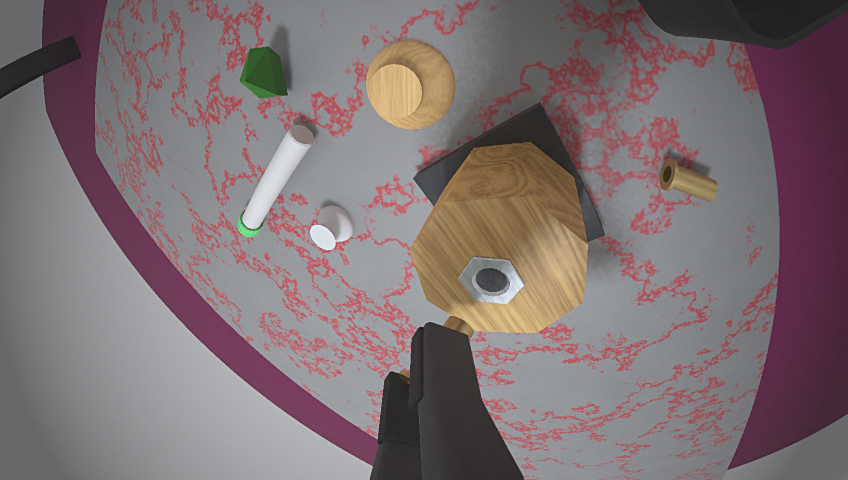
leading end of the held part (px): (461, 325)
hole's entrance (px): (490, 282)
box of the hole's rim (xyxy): [474, 270, 506, 294]
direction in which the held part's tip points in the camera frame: [0.58, -0.64, 0.51]
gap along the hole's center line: 10.9 mm
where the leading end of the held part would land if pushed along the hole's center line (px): (467, 305)
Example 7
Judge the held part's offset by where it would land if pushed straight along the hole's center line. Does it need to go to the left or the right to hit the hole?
right
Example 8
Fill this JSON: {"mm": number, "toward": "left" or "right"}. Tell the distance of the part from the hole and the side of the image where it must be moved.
{"mm": 6.7, "toward": "right"}
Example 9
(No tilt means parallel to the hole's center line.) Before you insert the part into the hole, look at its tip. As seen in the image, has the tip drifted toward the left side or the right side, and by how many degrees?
The right side, 17 degrees
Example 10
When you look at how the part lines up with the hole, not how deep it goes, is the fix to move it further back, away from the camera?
No
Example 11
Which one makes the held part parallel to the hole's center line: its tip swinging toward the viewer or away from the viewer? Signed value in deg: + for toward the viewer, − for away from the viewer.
-13
